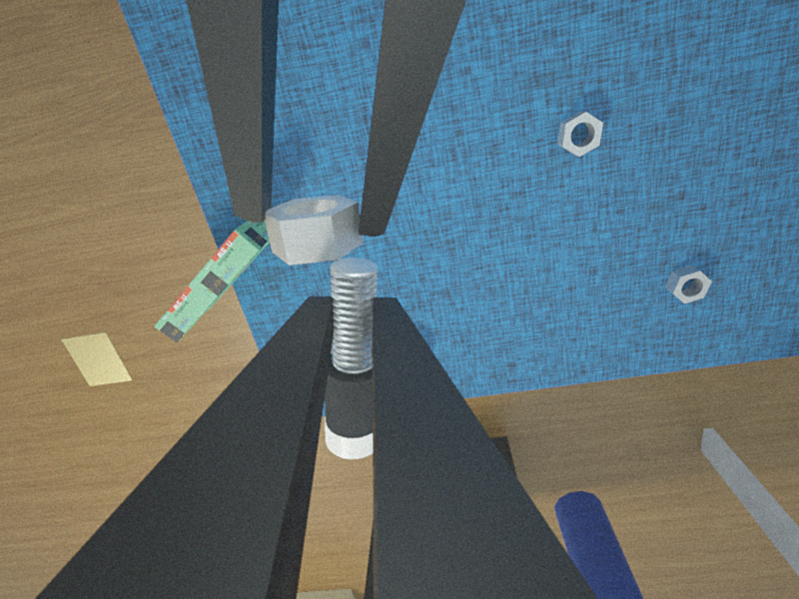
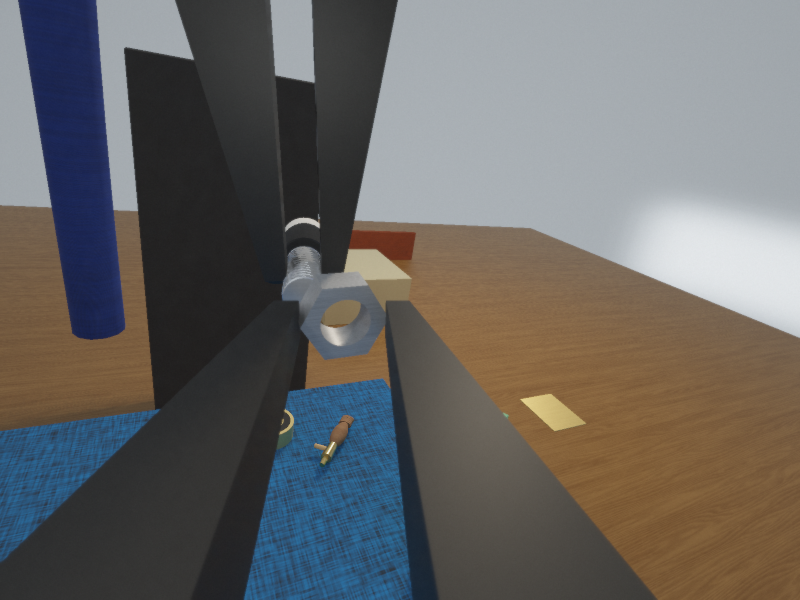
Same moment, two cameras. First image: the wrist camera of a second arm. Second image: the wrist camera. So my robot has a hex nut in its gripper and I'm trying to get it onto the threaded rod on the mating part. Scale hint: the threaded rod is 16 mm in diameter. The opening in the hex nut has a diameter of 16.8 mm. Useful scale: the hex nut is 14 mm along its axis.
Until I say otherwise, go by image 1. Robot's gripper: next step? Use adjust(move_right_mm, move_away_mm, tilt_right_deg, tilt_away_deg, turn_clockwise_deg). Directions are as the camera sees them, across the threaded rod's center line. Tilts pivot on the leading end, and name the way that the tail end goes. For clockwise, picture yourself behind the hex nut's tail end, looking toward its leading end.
adjust(11.4, -3.0, 8, 0, 0)
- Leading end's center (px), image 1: (318, 248)
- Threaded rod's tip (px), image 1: (354, 265)
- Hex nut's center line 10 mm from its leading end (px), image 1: (312, 218)
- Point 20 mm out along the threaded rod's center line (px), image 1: (354, 204)
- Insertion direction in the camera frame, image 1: [-0.05, 0.90, 0.44]
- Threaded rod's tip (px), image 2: (304, 297)
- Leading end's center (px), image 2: (337, 306)
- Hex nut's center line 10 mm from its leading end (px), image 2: (343, 318)
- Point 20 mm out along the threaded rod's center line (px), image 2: (303, 322)
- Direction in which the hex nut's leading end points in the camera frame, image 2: [-0.33, -0.39, 0.86]
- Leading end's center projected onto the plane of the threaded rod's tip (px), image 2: (336, 301)
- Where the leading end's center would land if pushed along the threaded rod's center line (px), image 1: (318, 262)
